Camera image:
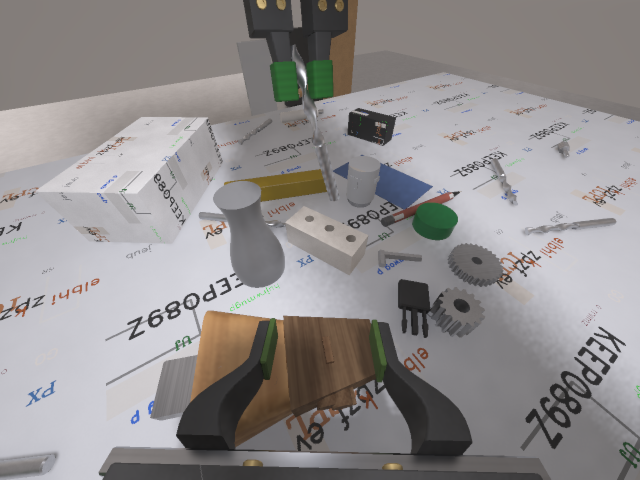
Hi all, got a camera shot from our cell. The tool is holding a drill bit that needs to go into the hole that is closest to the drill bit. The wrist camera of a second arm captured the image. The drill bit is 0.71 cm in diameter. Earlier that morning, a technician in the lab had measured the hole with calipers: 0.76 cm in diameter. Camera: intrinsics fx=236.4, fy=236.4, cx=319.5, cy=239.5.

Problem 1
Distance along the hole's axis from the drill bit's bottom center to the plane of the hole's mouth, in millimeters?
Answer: 29.3 mm

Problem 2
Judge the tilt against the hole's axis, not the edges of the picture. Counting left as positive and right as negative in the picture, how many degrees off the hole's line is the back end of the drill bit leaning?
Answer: 16°

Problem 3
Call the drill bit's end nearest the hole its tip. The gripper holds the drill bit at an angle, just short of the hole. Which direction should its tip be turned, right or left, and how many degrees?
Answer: Left, 16 degrees

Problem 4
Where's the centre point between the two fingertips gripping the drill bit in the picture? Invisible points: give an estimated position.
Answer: [304, 99]

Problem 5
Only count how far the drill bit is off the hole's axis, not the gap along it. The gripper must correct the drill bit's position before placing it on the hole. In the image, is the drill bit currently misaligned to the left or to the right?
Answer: To the right

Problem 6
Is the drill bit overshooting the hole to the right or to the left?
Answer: right

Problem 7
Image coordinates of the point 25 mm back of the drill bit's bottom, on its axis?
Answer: [325, 165]

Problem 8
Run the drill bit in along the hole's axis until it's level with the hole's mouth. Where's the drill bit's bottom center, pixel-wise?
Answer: [333, 229]

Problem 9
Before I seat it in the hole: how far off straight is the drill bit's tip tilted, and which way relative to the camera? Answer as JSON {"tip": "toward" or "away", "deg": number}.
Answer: {"tip": "toward", "deg": 8}

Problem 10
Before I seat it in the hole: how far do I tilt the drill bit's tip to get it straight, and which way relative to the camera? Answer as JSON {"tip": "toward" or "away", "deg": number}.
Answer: {"tip": "away", "deg": 8}

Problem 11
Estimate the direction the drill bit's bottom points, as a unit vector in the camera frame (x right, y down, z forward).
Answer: [0.27, 0.75, 0.60]

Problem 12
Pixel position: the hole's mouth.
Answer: [329, 228]
